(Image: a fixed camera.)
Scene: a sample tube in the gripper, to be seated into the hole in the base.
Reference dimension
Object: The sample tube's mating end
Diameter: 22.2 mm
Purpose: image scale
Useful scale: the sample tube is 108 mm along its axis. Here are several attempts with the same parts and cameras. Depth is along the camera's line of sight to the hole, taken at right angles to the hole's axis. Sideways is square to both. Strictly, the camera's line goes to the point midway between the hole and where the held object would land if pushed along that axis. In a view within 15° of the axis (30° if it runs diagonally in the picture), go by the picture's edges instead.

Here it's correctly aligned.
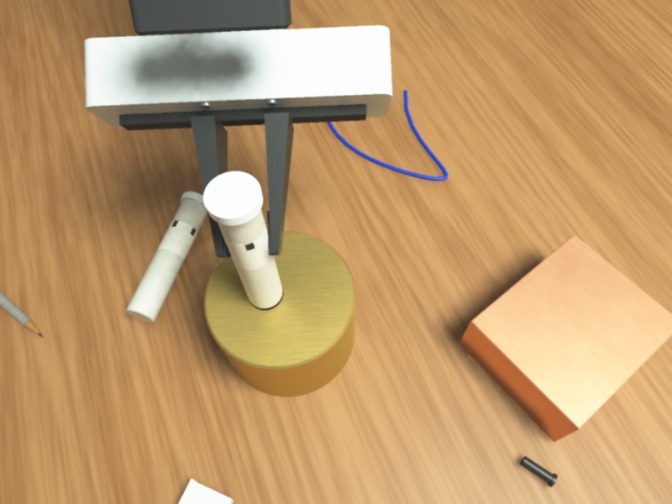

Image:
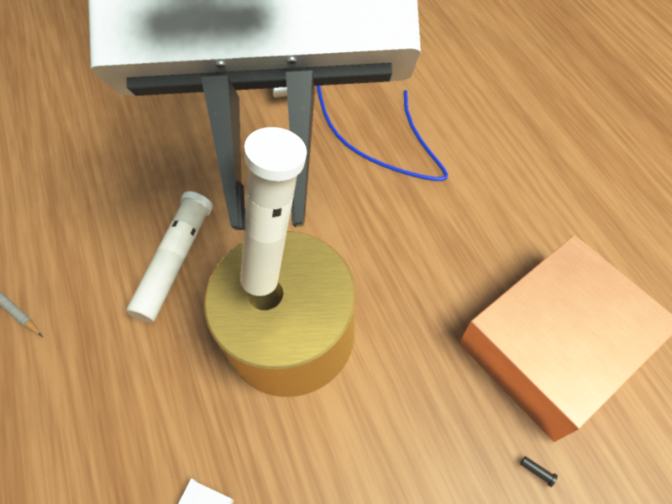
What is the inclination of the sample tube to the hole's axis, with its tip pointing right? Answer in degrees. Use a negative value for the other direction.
-13
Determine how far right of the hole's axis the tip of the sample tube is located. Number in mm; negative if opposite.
-1.3
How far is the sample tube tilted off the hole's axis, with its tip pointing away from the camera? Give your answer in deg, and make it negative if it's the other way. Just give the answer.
-2
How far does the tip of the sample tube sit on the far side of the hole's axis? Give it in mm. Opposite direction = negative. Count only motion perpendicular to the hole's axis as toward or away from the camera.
-3.1
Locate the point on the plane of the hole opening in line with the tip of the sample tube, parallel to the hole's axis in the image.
(265, 299)
